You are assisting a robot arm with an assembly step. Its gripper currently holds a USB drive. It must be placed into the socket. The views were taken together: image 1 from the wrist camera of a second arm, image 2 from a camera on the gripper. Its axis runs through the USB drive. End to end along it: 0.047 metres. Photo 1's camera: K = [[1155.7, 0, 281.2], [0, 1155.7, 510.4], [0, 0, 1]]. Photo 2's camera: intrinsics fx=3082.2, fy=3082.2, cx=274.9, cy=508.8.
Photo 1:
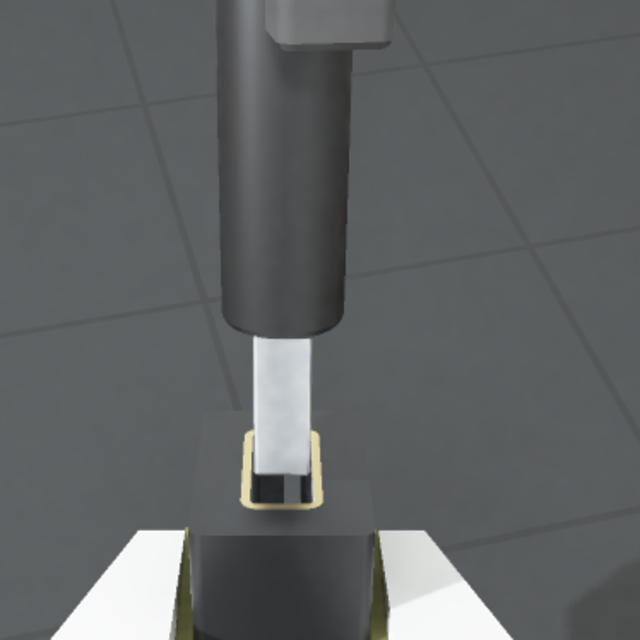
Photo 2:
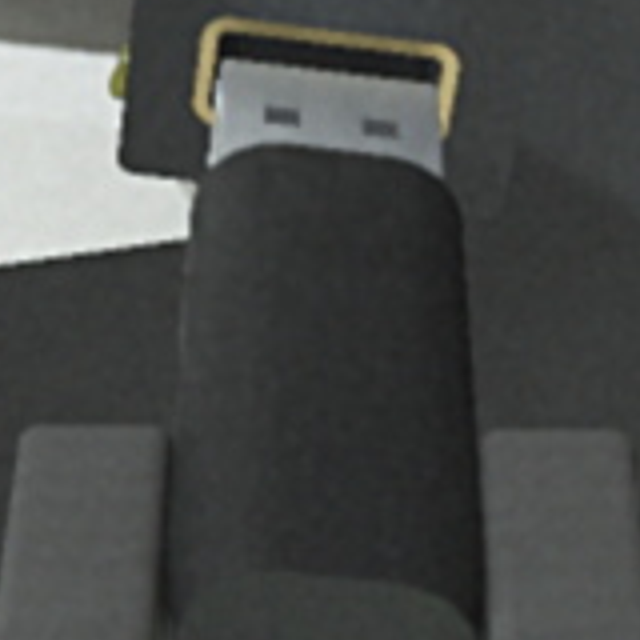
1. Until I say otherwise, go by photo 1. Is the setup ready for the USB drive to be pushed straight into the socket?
Yes. It's lined up and straight, so guide it straight in.
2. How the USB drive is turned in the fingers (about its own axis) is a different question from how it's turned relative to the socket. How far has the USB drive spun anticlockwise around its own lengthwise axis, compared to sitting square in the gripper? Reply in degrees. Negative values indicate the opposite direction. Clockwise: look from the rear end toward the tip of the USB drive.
-8
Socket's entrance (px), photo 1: (281, 467)
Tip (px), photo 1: (282, 442)
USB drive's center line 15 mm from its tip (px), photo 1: (283, 270)
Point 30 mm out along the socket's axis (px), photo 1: (281, 102)
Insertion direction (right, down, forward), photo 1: [0.00, 0.86, 0.51]
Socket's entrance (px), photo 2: (325, 84)
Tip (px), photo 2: (325, 106)
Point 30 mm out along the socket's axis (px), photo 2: (323, 389)
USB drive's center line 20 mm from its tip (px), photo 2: (325, 305)
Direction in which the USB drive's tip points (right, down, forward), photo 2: [0.01, -0.60, 0.80]
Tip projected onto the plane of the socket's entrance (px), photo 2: (325, 85)
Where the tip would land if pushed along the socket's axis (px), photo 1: (282, 467)
